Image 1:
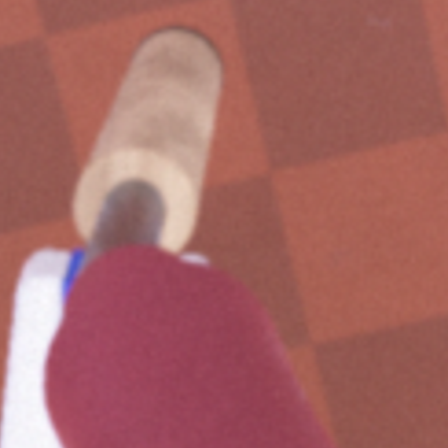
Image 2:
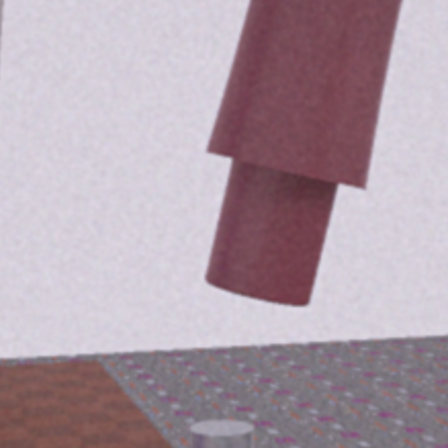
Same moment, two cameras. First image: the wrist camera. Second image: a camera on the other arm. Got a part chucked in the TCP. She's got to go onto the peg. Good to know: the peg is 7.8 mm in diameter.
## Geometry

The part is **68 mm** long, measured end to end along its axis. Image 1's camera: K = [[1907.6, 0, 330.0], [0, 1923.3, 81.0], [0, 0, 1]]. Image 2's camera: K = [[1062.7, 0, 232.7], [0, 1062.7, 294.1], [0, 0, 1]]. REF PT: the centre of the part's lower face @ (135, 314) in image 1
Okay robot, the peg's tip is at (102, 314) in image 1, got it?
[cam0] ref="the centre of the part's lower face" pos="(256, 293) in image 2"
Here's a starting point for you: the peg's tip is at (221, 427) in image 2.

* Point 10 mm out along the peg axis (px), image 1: (92, 347)
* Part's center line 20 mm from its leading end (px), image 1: (171, 394)
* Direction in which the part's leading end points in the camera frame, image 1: [-0.25, -0.21, 0.95]
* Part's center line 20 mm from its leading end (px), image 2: (293, 137)
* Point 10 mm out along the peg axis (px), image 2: (221, 347)
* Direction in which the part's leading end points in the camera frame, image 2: [-0.23, 0.97, 0.12]
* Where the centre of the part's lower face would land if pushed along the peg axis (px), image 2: (256, 416)
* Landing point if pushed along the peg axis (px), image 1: (148, 263)

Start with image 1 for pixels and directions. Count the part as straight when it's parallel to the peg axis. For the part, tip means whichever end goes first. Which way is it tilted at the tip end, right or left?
left

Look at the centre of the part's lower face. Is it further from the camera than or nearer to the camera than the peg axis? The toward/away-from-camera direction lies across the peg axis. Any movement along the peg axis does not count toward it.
Nearer
